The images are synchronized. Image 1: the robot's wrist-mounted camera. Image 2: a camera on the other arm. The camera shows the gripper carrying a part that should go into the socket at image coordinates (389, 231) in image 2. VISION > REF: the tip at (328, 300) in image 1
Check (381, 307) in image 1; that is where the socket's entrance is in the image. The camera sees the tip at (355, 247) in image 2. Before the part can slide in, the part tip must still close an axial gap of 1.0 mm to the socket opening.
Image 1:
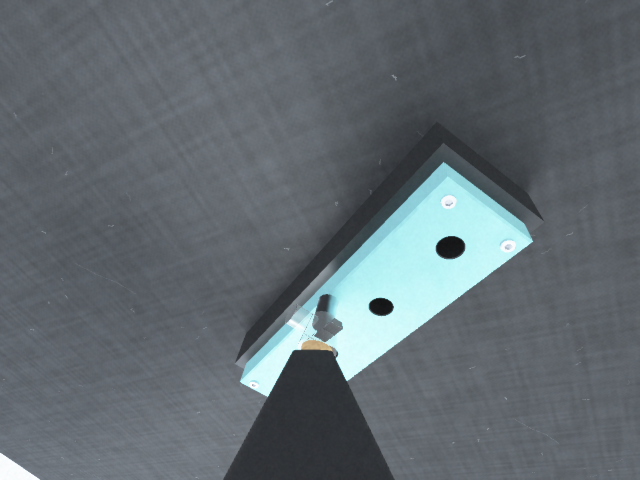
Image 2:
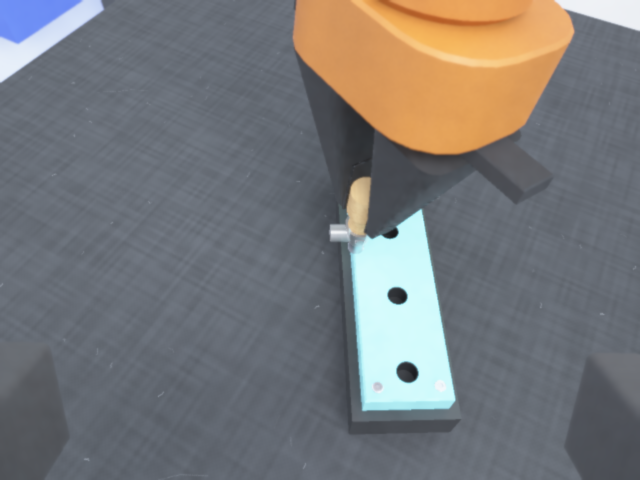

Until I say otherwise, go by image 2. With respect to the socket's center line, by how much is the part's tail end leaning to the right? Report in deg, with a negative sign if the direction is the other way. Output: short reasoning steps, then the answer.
Tip at (355, 247)
30 mm back along its center line: (362, 215)
If it were straight, that would be at (361, 208)
The difference has a component of 2.4 px to the right
At about 2.34 px/mm, that's 2.4 / 2.34 = 1.0 mm
Its tail end leans asin(1.0 / 30) = 2° that way, so its tip points to the left
Answer: 2
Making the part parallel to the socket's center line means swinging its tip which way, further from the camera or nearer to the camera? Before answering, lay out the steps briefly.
Tip at (355, 247)
30 mm back along its center line: (362, 215)
If it were straight, that would be at (361, 208)
The difference has a component of 6.2 px nearer to the camera
At about 1.84 px/mm, that's 6.2 / 1.84 = 3.4 mm
Its tail end leans asin(3.4 / 30) = 7° that way, so its tip points further from the camera
Answer: Nearer
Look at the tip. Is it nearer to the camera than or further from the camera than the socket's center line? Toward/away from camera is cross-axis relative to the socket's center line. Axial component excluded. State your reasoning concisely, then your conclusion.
Image 2: tip at (355, 247), socket at (389, 231)
Image 1: tip at (328, 300), socket at (381, 307)
Let g be the gap along the axis, d the offset away from image 2's camera, and s the offset to the right in image 2
s ≈ -14.5 mm
In image 2 it looks -11.0 mm out along the axis: 0.6 g + 0.8 d + 0.04 s = -11.0
In image 1 it looks -1.5 mm out along the axis: 0.69 g - 0.45 d + 0.58 s = -1.5
Solving: g = 1.0 mm, d = -13.8 mm
Answer: Nearer
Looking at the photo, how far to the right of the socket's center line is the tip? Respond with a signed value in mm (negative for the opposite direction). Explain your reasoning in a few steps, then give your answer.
Tip at (355, 247), socket at (389, 231)
Gap along the axis ≈ 1.0 mm
Pushed straight in, it lands at (355, 248)
Its miss has a component of 29.9 px to the left
Scale that way ≈ 2.07 px/mm
Offset = 29.9 / 2.07 = 14.4 mm
Answer: -14.4
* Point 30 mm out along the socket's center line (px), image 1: (379, 371)
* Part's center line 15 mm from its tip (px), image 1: (321, 332)
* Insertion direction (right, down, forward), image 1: [0.15, -0.57, 0.81]
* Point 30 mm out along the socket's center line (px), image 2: (398, 192)
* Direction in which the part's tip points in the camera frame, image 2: [-0.03, 0.47, 0.88]
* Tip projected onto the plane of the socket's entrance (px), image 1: (329, 299)
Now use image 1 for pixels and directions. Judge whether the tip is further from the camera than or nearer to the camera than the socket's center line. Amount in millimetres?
1.2 mm nearer
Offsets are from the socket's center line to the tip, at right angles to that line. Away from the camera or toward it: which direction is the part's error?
Toward the camera.
